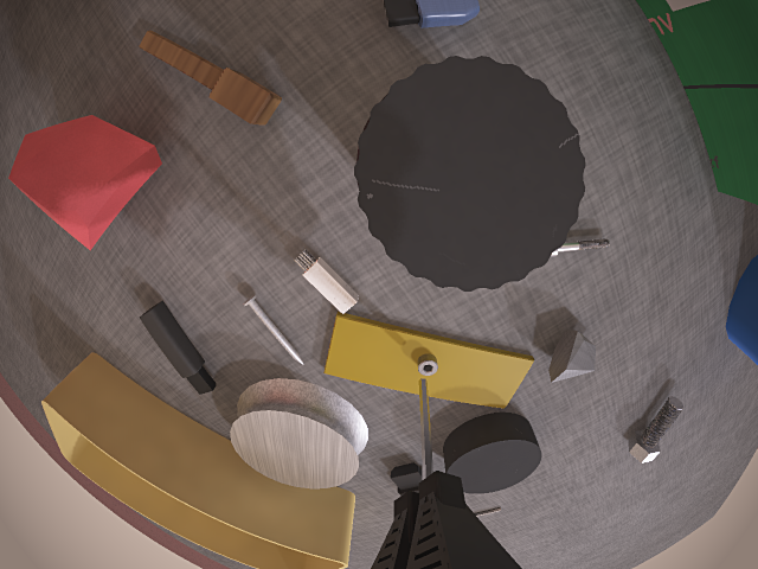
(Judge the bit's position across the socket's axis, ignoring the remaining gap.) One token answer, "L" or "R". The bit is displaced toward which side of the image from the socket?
L
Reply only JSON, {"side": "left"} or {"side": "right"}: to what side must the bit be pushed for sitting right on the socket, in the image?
{"side": "right"}
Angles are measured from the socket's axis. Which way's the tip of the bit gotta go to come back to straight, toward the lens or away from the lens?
Away
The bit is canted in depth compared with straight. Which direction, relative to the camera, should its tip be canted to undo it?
Away from the camera
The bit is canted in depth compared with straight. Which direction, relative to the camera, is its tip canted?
Toward the camera
